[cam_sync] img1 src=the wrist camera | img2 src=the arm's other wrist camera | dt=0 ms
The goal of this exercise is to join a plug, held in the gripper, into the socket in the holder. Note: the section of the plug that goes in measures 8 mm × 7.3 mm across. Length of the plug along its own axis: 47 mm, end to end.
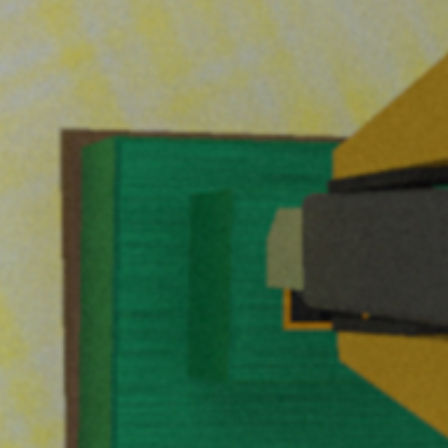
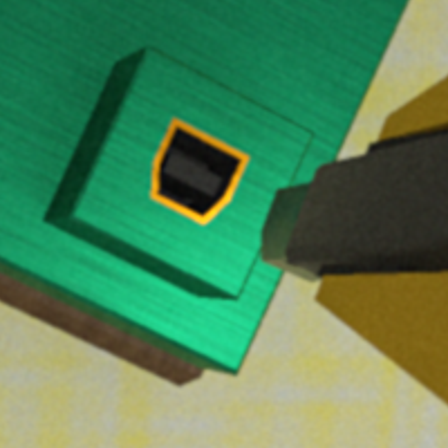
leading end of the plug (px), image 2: (297, 238)

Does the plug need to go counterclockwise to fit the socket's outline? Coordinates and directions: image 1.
No

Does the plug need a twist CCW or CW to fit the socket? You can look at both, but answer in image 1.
It needs a 3° twist CW.
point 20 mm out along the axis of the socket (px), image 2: (256, 163)

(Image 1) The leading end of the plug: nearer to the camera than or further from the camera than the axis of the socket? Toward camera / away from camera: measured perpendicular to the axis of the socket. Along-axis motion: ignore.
nearer

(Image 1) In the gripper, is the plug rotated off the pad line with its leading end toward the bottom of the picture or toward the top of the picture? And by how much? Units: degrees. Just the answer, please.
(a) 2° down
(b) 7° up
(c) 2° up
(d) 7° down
c
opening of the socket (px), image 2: (194, 174)
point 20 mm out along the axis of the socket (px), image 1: (410, 286)
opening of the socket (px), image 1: (327, 286)

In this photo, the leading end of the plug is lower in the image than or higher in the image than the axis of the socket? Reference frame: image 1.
higher
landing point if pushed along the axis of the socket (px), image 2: (247, 240)
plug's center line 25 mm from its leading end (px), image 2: (412, 223)
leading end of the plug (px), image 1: (306, 245)

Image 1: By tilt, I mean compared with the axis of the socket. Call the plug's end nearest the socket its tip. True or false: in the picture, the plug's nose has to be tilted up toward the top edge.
False
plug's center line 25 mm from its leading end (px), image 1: (420, 251)
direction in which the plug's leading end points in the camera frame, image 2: [-0.22, -0.05, 0.97]

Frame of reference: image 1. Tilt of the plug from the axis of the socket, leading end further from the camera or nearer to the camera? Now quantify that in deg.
0°
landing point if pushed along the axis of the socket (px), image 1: (251, 249)

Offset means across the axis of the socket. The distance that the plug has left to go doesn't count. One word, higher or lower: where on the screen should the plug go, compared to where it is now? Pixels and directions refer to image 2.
higher

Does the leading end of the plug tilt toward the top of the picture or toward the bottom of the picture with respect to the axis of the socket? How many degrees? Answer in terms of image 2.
down, 2°

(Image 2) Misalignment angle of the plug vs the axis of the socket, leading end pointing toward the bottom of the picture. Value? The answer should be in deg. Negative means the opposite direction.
2
